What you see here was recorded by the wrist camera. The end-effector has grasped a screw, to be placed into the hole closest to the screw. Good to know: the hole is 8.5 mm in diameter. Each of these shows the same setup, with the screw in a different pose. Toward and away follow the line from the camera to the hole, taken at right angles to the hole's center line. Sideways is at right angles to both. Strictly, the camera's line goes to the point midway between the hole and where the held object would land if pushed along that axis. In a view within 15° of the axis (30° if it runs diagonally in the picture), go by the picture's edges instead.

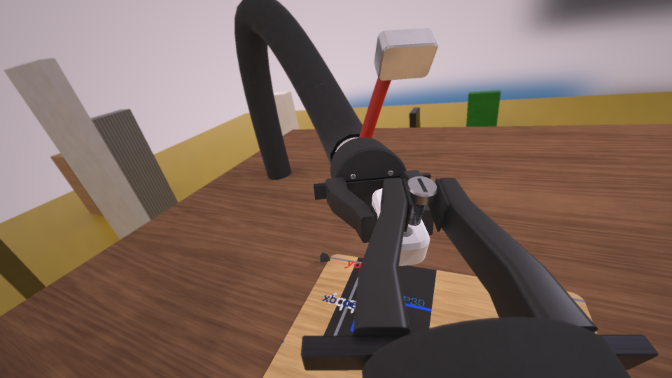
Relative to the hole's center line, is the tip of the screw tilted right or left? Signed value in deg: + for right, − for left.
-1

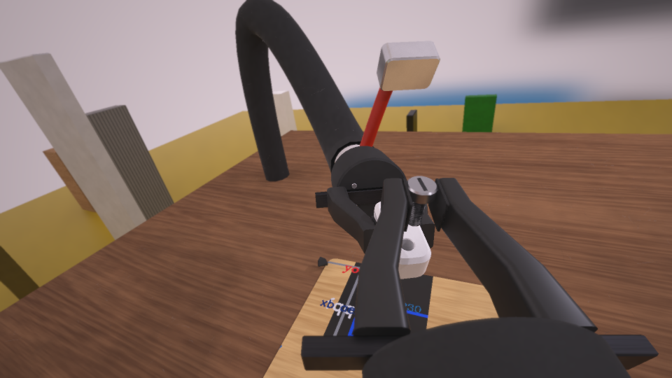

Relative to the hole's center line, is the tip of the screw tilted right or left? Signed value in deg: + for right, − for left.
1

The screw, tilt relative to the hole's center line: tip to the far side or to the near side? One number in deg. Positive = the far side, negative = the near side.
-3

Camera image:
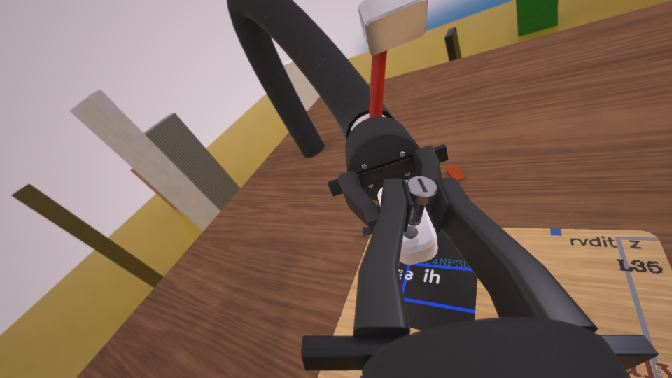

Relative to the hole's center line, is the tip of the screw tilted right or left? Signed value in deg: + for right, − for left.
-17

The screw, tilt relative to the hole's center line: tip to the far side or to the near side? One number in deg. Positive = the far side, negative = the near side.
-10

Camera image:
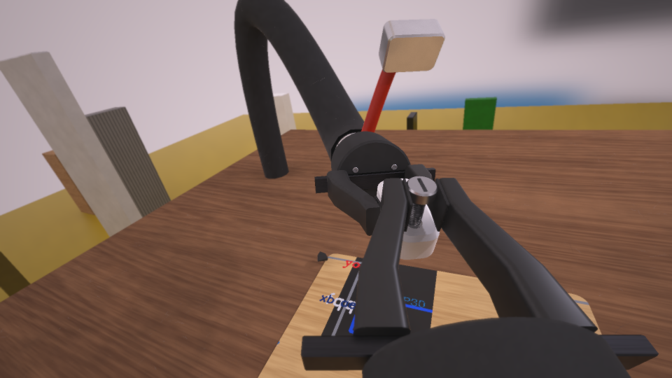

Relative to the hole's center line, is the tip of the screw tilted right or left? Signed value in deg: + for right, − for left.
0

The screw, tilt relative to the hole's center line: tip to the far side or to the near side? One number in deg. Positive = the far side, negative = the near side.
0

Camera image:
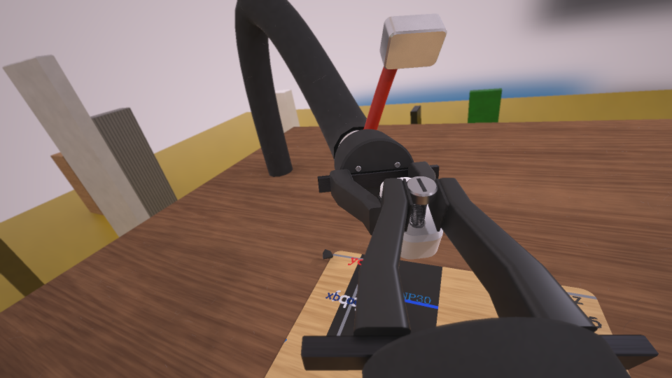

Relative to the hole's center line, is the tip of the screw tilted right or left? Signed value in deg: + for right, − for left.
4
